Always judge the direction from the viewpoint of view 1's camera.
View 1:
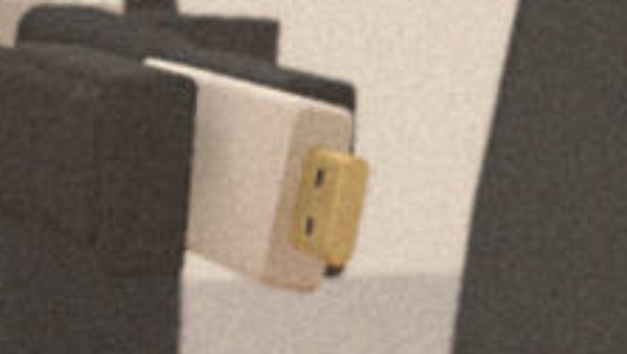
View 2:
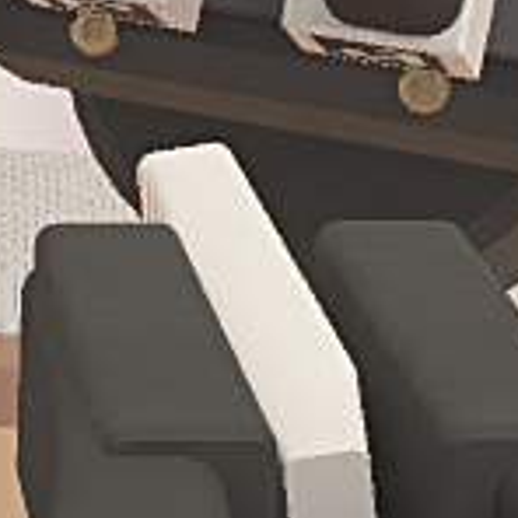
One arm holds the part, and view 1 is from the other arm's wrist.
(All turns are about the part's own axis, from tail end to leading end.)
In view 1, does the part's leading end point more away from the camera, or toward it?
toward
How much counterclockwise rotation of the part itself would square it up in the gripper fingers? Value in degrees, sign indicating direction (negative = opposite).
9.0
